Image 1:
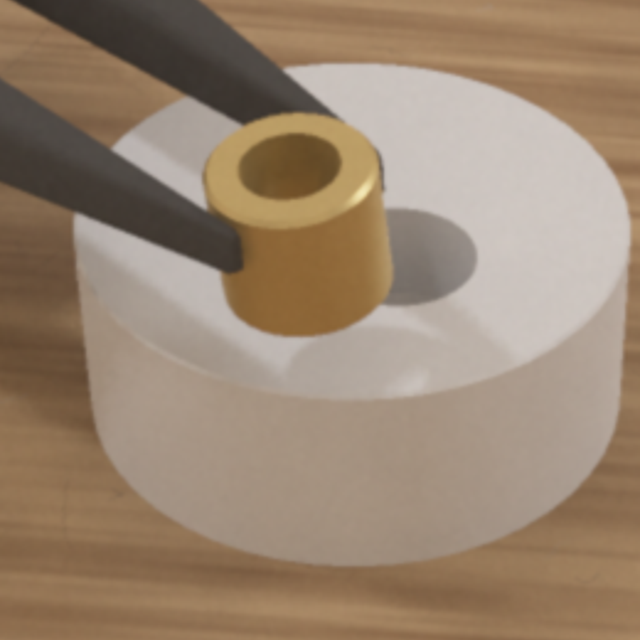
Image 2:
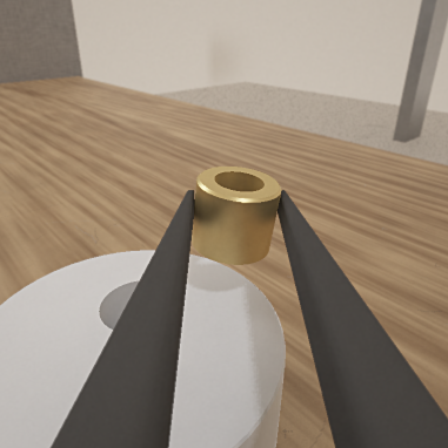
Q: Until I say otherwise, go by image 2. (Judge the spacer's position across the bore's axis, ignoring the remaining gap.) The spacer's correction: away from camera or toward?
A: Toward the camera.
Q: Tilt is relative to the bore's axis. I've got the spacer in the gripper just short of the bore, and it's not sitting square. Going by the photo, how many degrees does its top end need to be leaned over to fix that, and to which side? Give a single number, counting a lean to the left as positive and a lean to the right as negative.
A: 6.1°
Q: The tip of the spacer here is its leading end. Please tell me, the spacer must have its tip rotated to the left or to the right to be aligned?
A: To the right.
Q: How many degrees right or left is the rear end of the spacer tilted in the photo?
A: 6.1° right.
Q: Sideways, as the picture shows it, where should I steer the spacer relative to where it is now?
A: Further left
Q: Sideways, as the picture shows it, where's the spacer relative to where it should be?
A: Too far right
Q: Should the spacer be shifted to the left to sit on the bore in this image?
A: Yes
